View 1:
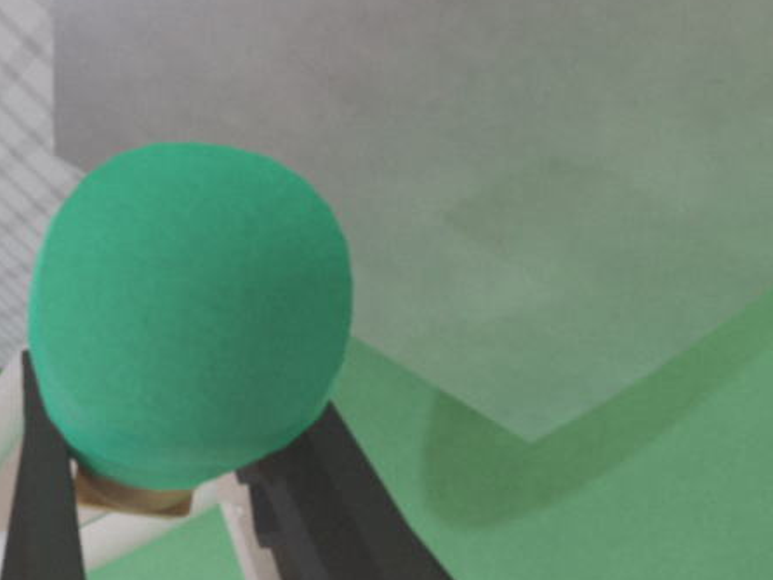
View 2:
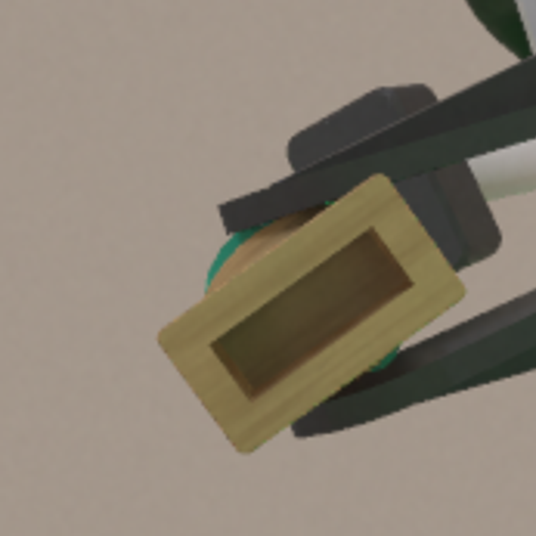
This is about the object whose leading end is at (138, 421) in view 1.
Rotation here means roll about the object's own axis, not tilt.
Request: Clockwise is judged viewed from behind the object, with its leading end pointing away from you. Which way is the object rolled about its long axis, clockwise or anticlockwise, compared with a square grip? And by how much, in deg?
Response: clockwise, 18°

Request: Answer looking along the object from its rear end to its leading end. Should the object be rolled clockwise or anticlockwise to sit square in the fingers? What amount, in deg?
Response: anticlockwise, 18°
